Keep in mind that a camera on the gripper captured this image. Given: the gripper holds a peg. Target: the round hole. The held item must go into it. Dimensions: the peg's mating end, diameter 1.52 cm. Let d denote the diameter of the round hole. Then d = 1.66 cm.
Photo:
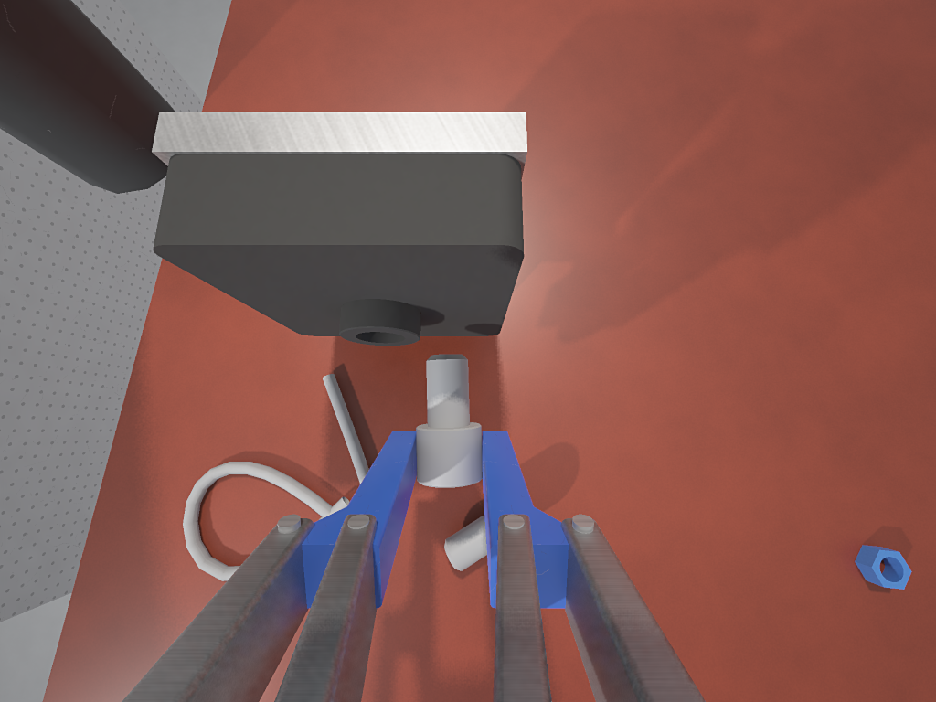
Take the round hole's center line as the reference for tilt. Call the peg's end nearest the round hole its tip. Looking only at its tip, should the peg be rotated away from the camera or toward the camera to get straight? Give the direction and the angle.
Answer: Away from the camera, 6.8°
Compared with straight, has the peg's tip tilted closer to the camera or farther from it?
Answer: Closer to the camera.
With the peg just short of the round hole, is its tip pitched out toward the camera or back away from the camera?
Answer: Out toward the camera
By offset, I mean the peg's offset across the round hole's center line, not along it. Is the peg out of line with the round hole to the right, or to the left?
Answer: right
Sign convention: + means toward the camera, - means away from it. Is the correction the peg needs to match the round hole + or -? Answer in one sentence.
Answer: The correction is +.
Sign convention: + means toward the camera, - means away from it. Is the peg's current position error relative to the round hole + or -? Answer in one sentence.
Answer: The error is -.
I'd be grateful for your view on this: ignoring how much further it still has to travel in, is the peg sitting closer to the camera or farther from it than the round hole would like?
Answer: farther
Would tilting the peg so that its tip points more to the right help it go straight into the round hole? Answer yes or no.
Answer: yes
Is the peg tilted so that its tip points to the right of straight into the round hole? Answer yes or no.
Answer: no
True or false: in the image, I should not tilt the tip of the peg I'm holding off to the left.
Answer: True
